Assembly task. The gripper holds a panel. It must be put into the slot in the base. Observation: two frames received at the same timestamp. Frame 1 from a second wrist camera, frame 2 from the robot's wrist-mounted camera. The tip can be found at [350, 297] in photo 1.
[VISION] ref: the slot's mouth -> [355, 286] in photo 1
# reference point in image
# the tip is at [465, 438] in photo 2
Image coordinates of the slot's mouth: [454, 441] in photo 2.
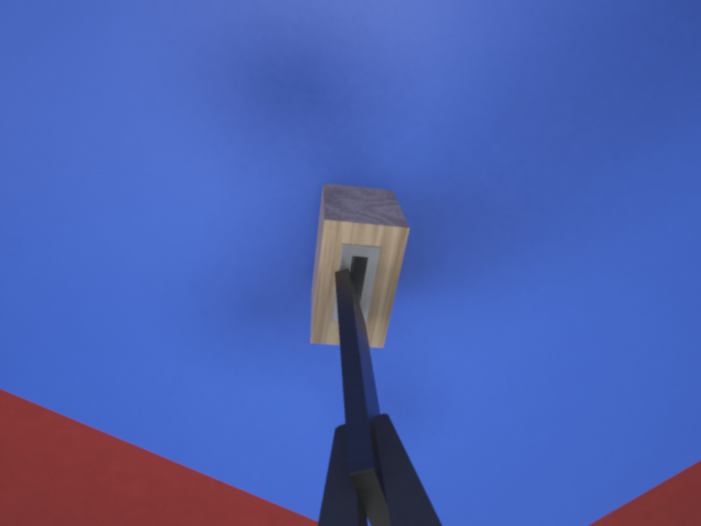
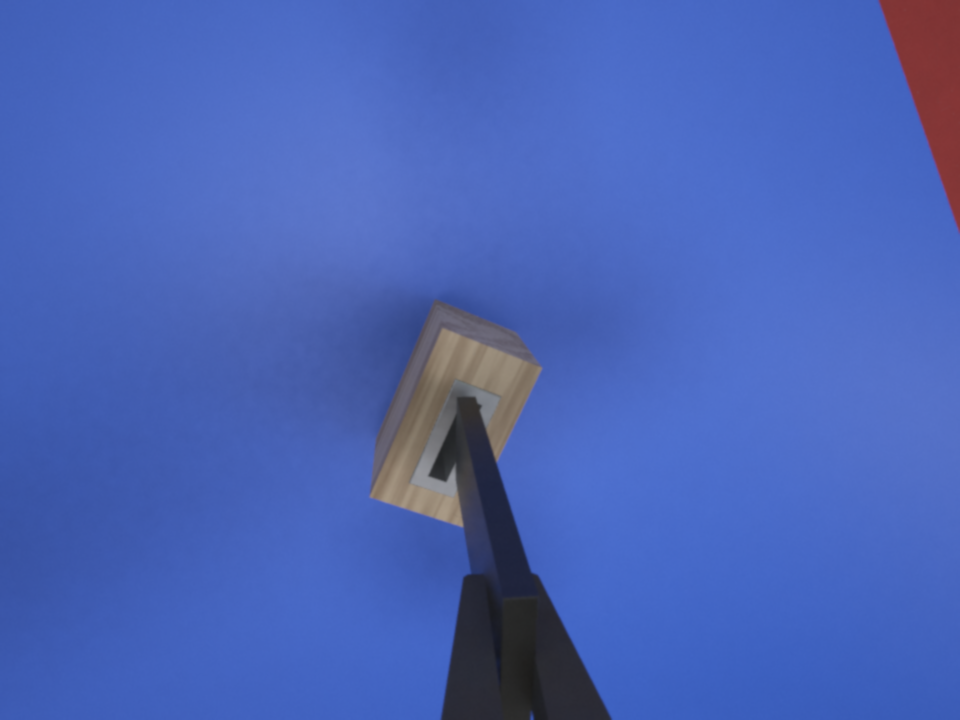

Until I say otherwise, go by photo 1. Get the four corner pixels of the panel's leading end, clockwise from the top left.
[334, 271], [348, 267], [365, 322], [352, 325]
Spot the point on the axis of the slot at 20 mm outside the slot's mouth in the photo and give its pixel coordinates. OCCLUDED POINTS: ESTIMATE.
[359, 313]
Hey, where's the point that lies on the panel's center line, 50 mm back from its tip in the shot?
[360, 381]
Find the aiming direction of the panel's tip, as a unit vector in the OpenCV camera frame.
[-0.06, -0.48, 0.87]
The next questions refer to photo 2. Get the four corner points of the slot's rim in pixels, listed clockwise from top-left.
[463, 398], [482, 405], [446, 482], [427, 476]
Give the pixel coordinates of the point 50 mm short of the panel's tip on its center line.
[485, 526]
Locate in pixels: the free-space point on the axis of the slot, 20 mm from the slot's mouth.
[460, 469]
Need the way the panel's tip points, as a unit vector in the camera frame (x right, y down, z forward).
[-0.11, -0.31, 0.95]
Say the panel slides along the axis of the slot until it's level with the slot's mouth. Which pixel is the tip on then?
[464, 433]
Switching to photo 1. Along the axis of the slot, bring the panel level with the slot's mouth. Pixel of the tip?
[350, 293]
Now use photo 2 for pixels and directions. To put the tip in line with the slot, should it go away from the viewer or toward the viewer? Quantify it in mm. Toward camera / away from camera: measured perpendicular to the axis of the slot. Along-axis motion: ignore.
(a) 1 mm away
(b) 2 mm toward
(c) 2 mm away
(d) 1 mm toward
c
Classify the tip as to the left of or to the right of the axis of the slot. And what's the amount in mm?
right, 4 mm
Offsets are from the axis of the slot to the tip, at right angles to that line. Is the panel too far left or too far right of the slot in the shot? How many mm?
Right, 4 mm
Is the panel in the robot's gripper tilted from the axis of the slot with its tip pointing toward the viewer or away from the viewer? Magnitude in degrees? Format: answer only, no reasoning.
0°
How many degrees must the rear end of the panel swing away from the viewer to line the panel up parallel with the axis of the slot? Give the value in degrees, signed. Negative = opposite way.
0
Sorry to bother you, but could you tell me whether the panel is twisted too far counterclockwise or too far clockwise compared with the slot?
Counterclockwise
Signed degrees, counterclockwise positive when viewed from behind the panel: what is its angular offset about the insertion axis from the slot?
+23
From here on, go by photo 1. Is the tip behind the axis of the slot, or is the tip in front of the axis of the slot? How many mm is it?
behind, 3 mm
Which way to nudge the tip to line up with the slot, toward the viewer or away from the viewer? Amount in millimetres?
toward, 3 mm
